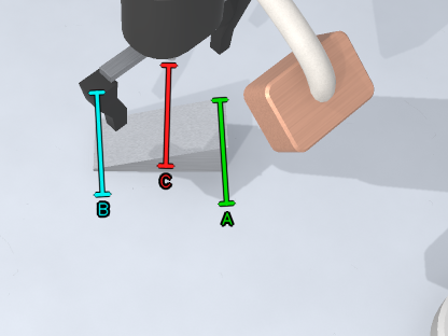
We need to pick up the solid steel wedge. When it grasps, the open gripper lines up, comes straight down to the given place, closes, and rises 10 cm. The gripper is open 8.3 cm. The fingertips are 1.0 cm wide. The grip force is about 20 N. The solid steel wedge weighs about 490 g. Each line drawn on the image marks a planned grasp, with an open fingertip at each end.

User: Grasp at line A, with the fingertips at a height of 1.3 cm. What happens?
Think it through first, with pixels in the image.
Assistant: Open fingertips: [226, 203] and [219, 100]
Way in: clear.
The fingers overlap it by 1.9 cm from their tips.
Width at the pads: 4.0 cm
Once gripped, the pads press on it head-on.
Weight: about 490 g
Center of mass: [177, 138], 3.1 cm horizontally from the middle of where it's gripped
The pads can hold that.
Answer: It's held firmly, and lifts cleanly.
